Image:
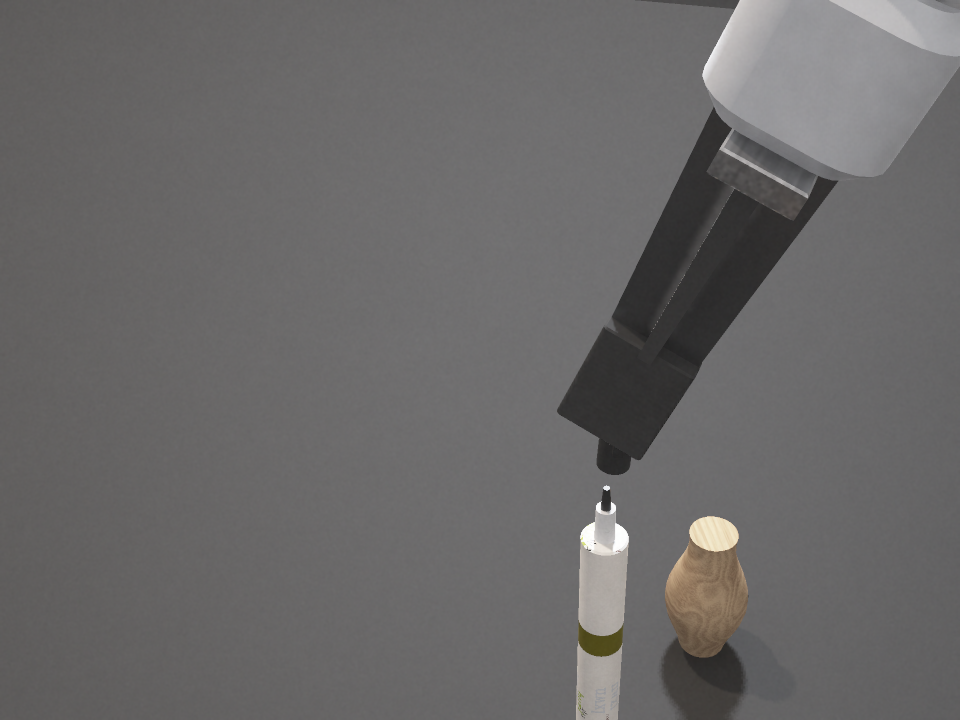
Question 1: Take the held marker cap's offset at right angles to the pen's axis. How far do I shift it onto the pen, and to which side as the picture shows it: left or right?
1.4 mm to the left

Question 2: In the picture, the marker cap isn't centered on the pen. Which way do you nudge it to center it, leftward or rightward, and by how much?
Leftward, 1.4 mm

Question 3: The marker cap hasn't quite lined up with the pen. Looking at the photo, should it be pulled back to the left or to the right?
It should be pulled back to the left.
